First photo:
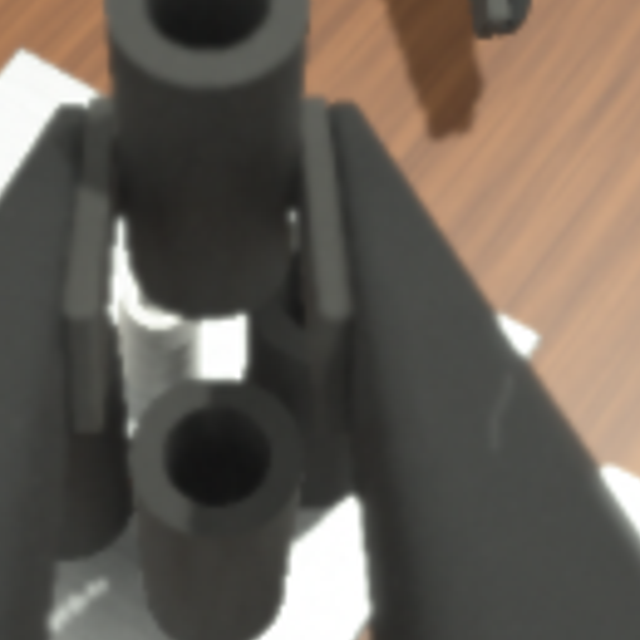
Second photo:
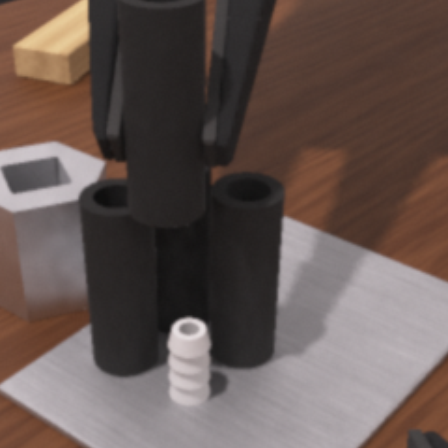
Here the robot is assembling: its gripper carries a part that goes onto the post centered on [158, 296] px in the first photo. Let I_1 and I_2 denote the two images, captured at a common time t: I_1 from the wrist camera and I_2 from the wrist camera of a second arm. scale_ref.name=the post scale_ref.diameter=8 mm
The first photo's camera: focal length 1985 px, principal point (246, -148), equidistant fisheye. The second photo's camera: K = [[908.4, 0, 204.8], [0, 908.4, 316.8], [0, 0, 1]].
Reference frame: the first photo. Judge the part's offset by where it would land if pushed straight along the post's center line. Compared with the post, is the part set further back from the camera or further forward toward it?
Further forward
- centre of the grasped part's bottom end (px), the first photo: (207, 248)
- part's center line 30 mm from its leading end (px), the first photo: (207, 58)
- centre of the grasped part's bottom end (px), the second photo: (166, 208)
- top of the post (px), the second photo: (189, 328)
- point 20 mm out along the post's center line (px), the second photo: (188, 237)
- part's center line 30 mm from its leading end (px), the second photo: (162, 42)
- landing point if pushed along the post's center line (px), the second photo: (169, 308)
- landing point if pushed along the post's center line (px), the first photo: (208, 352)

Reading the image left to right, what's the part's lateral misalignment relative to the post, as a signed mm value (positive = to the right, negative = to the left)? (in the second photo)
-4 mm

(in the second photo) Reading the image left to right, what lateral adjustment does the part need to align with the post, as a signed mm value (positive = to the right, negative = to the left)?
+4 mm

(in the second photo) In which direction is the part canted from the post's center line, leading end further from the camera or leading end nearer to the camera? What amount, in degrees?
0°
